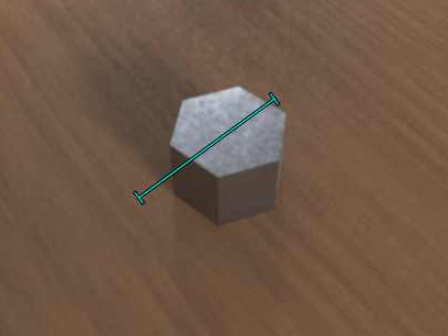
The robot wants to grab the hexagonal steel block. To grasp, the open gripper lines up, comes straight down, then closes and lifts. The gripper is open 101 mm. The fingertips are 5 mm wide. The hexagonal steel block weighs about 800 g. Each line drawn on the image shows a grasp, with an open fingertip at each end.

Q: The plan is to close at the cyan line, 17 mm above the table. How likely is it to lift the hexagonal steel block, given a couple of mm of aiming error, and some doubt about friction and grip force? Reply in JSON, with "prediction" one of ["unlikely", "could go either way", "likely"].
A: {"prediction": "likely"}
